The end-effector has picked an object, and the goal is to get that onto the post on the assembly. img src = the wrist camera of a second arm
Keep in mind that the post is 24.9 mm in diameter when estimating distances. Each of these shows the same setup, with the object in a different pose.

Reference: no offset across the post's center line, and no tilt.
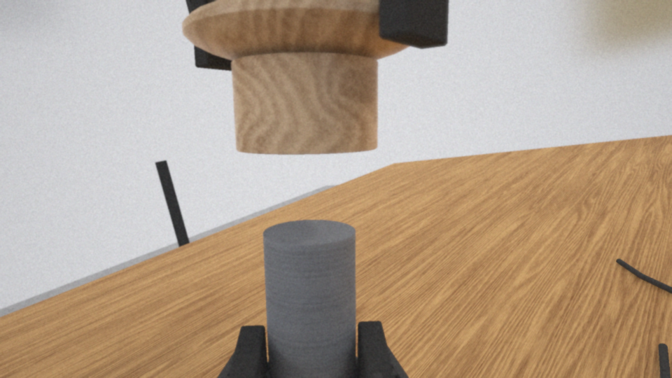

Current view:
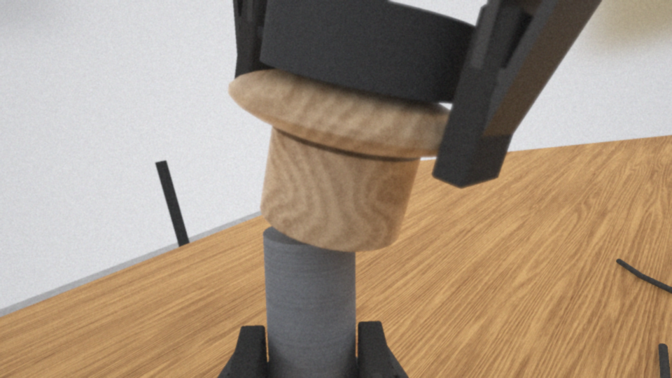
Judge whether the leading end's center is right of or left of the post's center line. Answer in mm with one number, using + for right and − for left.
5.6
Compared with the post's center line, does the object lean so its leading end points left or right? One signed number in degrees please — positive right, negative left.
-12
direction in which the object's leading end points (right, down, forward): [-0.20, 0.92, 0.33]

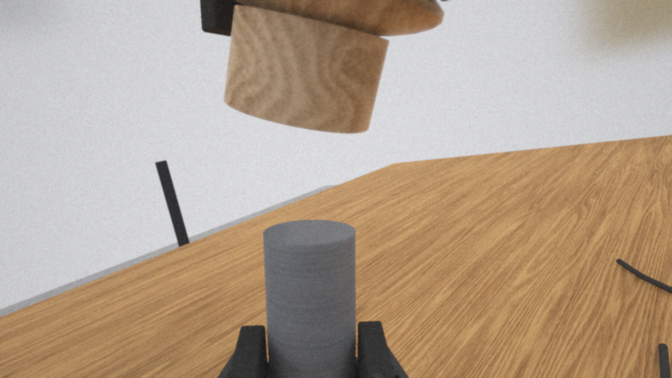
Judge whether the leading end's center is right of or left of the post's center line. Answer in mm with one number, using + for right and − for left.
-2.3
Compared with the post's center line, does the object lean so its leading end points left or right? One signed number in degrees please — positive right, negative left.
-12
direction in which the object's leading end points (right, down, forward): [-0.21, 0.93, 0.32]

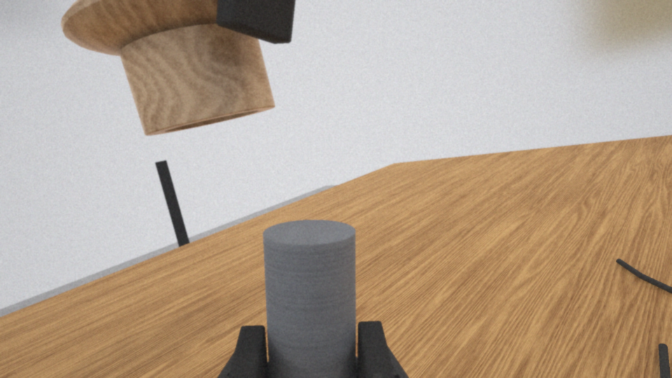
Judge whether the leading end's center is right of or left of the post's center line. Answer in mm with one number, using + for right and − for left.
-25.0
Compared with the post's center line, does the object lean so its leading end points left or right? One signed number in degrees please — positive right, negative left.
12
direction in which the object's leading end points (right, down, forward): [0.22, 0.96, 0.18]

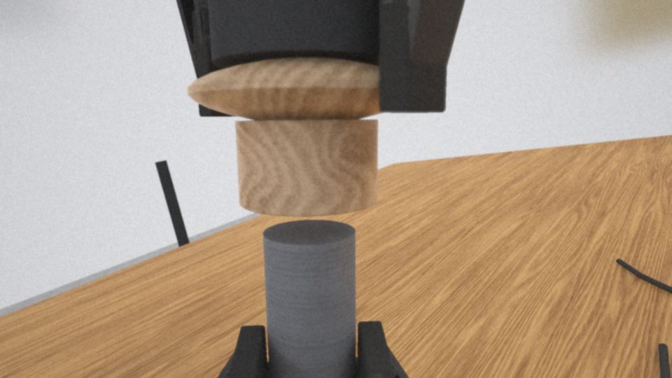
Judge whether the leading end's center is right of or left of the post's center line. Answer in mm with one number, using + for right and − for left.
0.1
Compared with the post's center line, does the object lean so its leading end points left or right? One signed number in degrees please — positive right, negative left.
0
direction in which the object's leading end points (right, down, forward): [0.01, 0.99, 0.17]
